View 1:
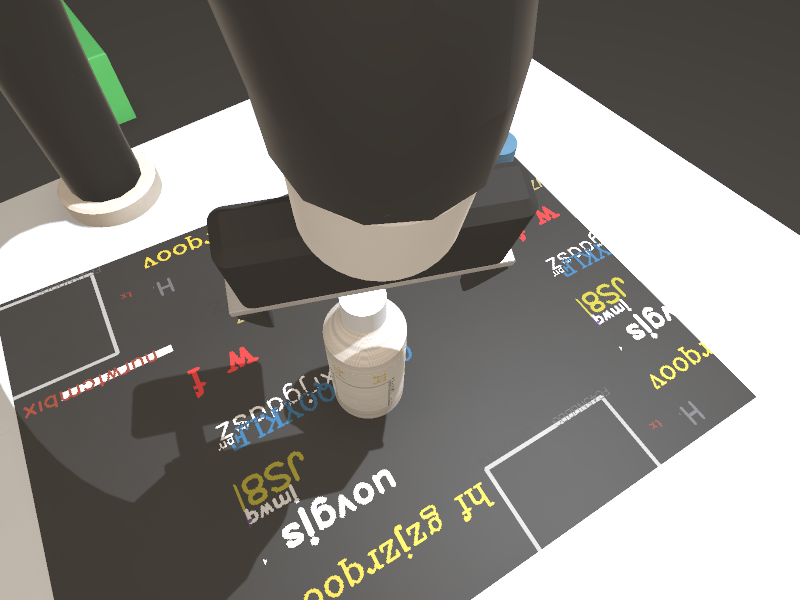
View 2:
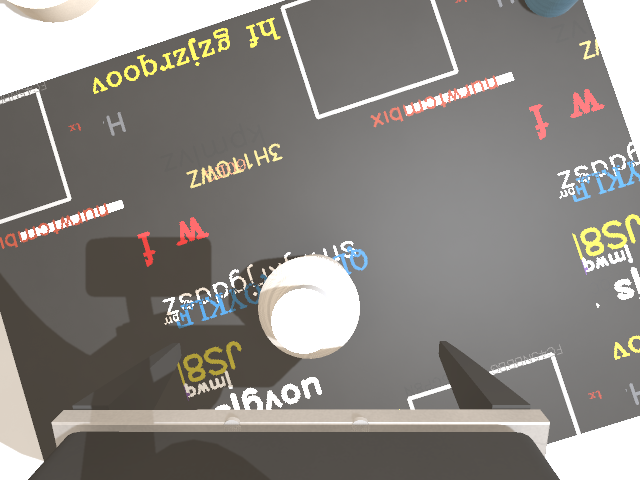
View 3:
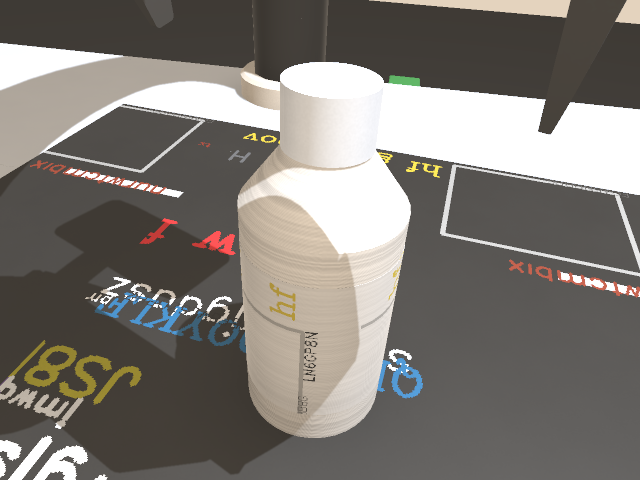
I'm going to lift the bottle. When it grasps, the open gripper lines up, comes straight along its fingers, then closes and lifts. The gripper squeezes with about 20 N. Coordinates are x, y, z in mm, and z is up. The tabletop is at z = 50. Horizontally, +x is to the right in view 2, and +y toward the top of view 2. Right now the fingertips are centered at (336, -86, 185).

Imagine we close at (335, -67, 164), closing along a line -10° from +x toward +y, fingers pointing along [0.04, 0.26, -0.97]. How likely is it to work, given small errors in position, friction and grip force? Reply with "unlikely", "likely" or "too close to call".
likely
